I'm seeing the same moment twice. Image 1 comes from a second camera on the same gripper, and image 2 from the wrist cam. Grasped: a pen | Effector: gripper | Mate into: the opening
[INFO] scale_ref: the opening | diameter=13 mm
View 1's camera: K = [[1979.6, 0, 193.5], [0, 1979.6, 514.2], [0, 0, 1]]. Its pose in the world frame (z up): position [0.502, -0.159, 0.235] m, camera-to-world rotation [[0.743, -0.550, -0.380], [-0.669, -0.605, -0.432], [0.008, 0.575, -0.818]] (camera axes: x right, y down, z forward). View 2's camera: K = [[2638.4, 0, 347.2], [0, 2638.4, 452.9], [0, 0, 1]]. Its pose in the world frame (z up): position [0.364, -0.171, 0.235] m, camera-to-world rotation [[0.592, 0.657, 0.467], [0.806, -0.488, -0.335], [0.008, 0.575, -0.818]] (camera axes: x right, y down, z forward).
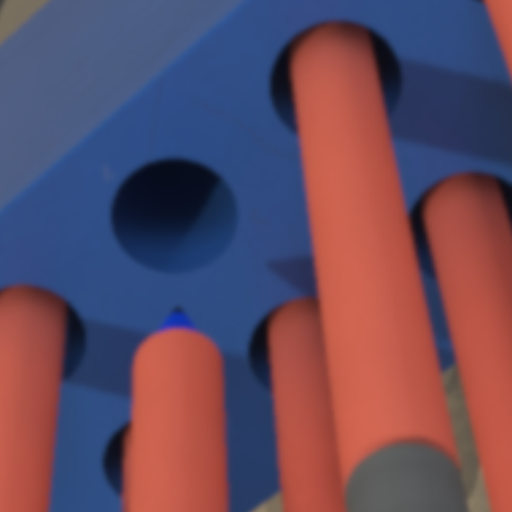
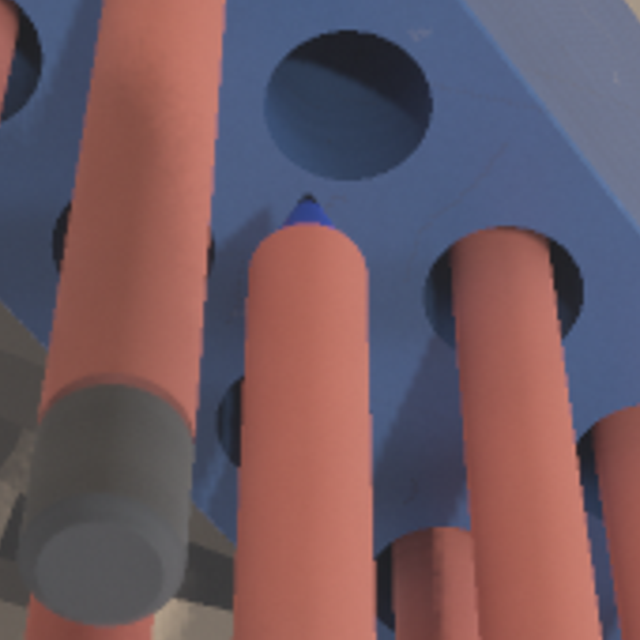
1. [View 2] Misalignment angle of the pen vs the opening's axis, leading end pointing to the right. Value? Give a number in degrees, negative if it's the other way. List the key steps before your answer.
Leading end at (308, 197)
30 mm back along its center line: (306, 432)
If it were straight, that would be at (306, 432)
The difference has a component of 0.0 px to the right
At about 15.77 px/mm, that's 0.0 / 15.77 = 0.0 mm
Its rear end leans asin(0.0 / 30) = 0° that way
=> 0
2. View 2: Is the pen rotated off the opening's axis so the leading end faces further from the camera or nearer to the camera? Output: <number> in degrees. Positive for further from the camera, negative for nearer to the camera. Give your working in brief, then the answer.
Leading end at (308, 197)
30 mm back along its center line: (306, 432)
If it were straight, that would be at (306, 432)
The difference has a component of 0.0 px further from the camera
At about 12.98 px/mm, that's 0.0 / 12.98 = 0.0 mm
Its rear end leans asin(0.0 / 30) = 0° that way
=> 0
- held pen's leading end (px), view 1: (178, 310)
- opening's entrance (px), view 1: (174, 216)
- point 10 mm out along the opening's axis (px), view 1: (174, 263)
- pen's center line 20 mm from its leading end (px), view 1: (178, 421)
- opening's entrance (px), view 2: (348, 107)
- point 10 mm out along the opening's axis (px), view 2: (349, 170)
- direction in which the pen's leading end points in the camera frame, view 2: [-0.01, -0.57, 0.82]
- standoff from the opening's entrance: 14.0 mm
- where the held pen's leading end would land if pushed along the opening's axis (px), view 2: (309, 107)
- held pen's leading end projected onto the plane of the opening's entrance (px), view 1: (177, 242)
